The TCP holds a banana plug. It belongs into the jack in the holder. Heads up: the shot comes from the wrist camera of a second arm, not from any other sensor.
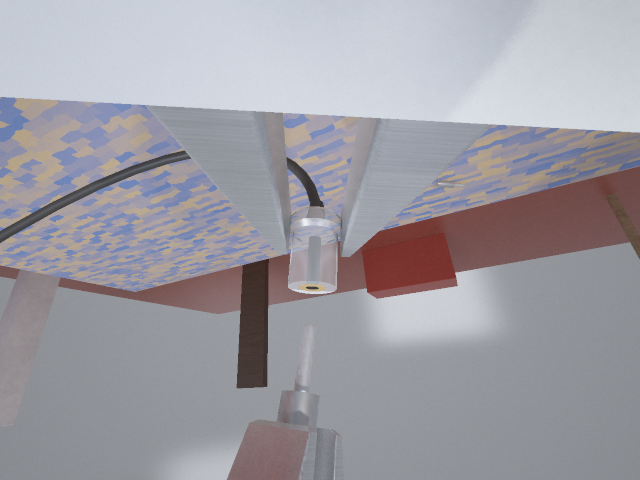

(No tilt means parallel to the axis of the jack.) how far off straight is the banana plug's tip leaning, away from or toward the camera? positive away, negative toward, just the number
+9°
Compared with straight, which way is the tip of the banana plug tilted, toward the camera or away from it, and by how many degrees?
Away from the camera, 9°
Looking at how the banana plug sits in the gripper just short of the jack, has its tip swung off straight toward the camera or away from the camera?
Its tip has swung 9° away from the camera.
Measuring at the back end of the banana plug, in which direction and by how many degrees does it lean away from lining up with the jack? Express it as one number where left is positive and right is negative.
+5°
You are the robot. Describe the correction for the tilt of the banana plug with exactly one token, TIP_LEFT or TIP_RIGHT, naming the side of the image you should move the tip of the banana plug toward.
TIP_LEFT
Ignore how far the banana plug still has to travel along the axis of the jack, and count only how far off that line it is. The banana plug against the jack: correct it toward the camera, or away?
away
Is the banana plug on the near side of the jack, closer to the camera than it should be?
Yes
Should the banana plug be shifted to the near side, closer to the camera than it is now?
No
